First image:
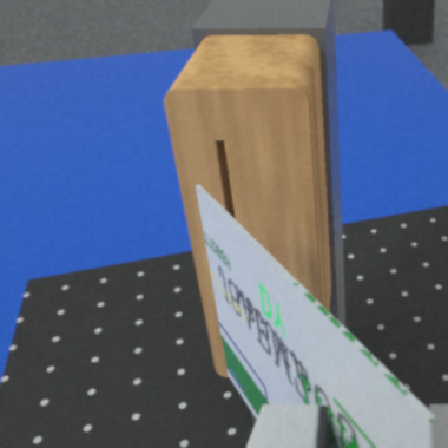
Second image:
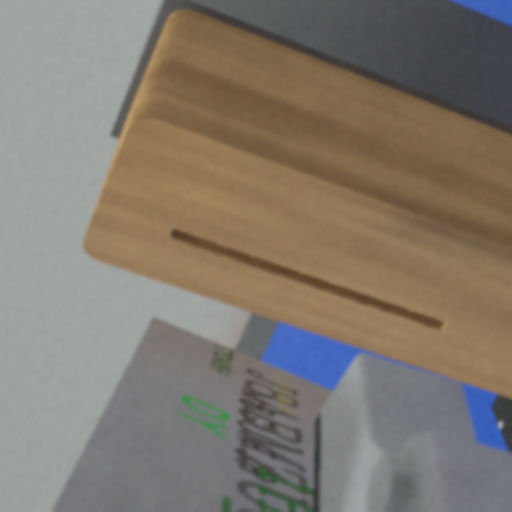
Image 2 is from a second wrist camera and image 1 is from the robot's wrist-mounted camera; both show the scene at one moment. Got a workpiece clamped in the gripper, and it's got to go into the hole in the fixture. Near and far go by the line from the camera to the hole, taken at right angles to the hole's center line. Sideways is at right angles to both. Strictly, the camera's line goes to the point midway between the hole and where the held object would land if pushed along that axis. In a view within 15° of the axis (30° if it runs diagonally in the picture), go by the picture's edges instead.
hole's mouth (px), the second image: x=311, y=281
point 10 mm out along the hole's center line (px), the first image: x=225, y=252
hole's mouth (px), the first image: x=232, y=229
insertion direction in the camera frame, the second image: [0.02, -0.52, 0.85]
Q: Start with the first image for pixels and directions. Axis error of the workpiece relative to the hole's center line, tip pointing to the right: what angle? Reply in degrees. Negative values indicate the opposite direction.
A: -27
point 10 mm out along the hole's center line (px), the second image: x=308, y=321
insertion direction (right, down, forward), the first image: [-0.01, -0.51, 0.86]
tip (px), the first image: x=214, y=285
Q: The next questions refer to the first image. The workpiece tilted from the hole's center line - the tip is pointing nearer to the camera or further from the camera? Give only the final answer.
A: further
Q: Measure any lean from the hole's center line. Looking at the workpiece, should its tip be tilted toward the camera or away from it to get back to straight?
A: toward
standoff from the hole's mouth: 23.5 mm
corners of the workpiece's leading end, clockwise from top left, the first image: x=196, y=190, x=199, y=189, x=230, y=368, x=226, y=370
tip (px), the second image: x=301, y=380
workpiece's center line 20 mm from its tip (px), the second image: x=306, y=418
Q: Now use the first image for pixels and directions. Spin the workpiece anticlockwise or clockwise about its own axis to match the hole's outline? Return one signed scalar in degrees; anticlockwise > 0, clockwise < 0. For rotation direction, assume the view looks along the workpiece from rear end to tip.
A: 0
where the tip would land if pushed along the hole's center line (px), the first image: x=232, y=227
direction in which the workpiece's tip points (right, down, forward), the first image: [-0.55, -0.30, 0.78]
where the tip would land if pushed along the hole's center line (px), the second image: x=309, y=280
